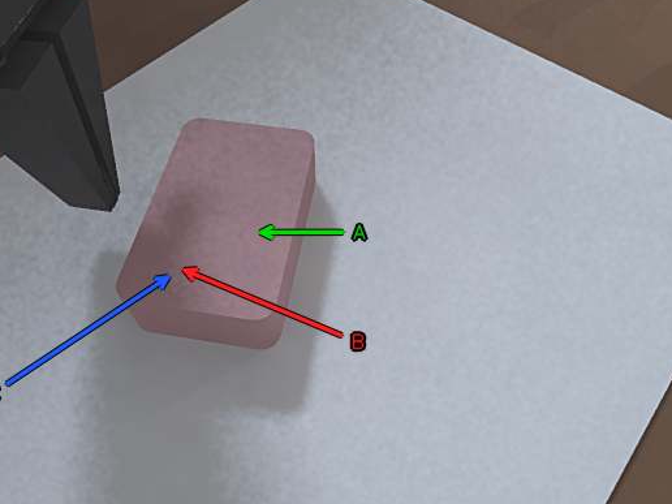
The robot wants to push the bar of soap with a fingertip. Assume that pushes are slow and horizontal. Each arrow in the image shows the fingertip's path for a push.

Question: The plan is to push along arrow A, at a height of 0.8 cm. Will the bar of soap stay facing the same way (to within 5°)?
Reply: Yes
